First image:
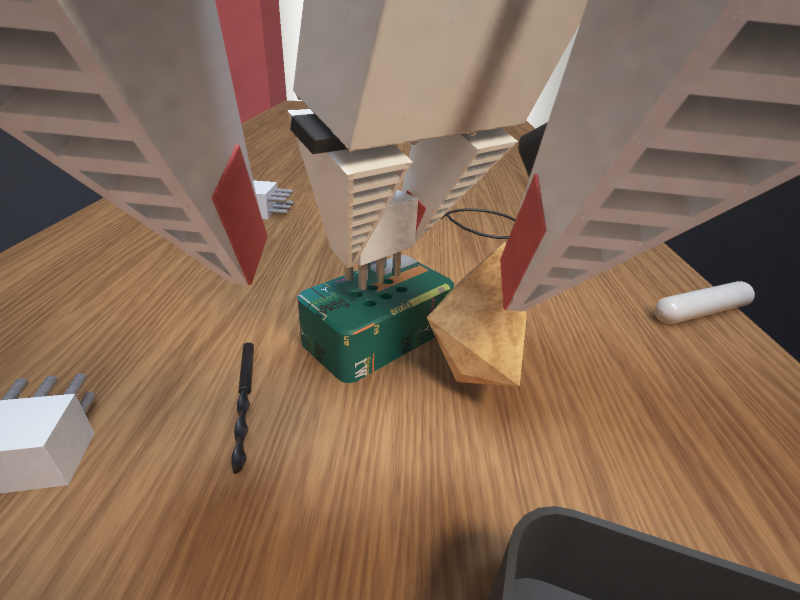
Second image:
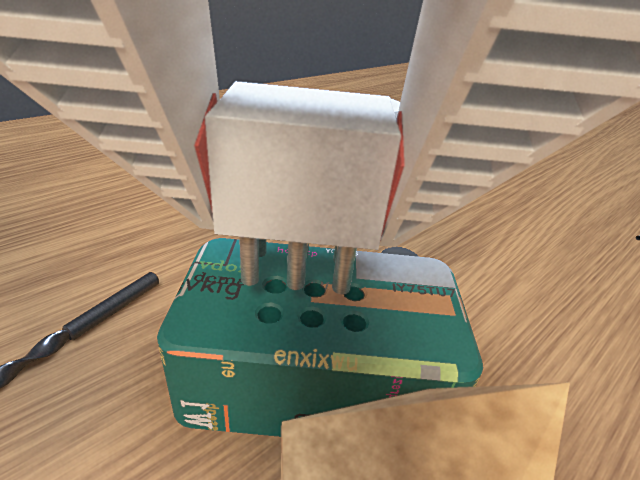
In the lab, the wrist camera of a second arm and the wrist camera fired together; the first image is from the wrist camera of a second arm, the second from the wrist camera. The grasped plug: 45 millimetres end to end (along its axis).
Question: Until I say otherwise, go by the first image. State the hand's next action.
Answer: Shift the grasped plug 0.38 cm right and 0.35 cm to the far side. Then push it straight in.

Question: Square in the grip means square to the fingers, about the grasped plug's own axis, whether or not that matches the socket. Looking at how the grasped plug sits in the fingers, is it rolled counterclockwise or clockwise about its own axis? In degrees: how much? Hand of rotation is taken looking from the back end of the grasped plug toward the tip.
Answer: 0 degrees
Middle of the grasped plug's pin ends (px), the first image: (372, 276)
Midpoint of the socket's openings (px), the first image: (379, 291)
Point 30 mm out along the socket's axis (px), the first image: (380, 244)
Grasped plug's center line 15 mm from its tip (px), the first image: (373, 252)
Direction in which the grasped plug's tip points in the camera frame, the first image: [-0.05, 0.84, 0.54]
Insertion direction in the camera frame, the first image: [-0.06, 0.84, 0.55]
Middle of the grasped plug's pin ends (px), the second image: (297, 269)
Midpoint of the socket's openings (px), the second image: (313, 302)
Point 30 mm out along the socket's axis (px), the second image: (321, 214)
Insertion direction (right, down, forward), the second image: [-0.08, 0.81, 0.58]
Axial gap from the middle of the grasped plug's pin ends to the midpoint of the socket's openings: 1.18 cm
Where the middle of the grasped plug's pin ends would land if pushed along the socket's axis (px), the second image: (295, 300)
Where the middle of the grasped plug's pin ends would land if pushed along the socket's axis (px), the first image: (372, 294)

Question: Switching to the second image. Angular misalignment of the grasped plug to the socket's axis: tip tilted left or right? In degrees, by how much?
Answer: 0 degrees

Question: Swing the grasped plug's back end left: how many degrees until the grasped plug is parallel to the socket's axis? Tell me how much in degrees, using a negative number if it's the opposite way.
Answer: 0
